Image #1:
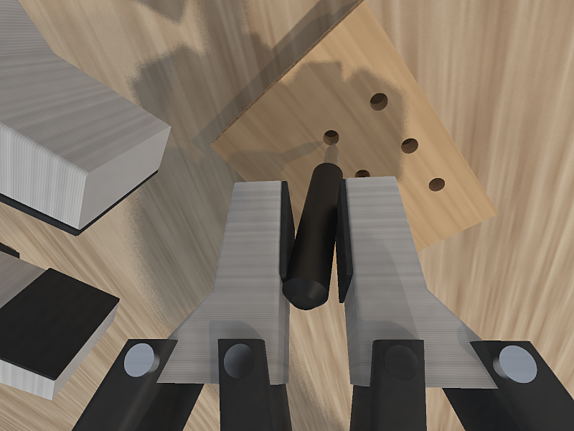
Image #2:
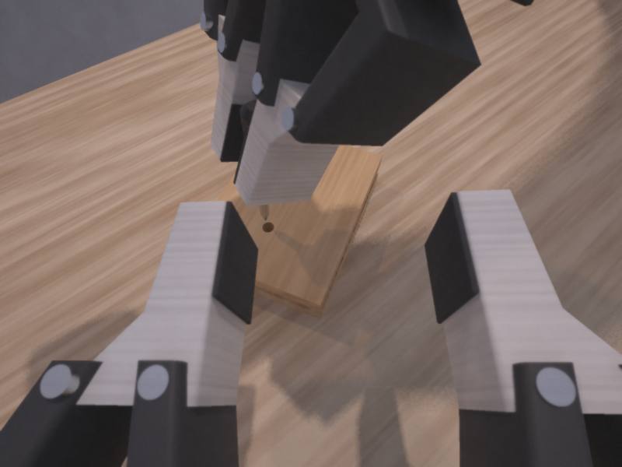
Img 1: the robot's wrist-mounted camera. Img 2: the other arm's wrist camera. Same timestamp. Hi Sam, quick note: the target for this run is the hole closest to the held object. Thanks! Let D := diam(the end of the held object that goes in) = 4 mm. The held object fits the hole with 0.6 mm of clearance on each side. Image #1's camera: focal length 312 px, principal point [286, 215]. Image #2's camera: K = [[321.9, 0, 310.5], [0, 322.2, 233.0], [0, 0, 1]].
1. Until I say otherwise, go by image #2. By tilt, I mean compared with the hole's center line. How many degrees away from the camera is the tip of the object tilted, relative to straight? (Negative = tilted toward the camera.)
4°
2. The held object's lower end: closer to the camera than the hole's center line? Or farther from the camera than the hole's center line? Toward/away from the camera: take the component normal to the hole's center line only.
Farther
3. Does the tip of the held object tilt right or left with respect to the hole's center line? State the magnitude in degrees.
5 degrees left
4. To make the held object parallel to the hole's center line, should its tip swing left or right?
Right
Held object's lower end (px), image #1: [334, 143]
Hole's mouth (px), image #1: [331, 137]
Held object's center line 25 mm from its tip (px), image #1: [325, 187]
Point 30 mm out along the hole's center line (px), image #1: [329, 181]
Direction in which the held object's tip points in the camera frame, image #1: [0.20, -0.63, 0.75]
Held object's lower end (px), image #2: [265, 220]
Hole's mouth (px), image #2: [268, 227]
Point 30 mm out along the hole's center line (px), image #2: [256, 184]
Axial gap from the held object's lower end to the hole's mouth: 5 mm
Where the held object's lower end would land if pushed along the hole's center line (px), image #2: [267, 225]
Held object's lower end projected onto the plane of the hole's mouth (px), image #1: [334, 137]
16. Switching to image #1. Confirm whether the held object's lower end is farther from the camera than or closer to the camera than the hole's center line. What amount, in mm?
0 mm
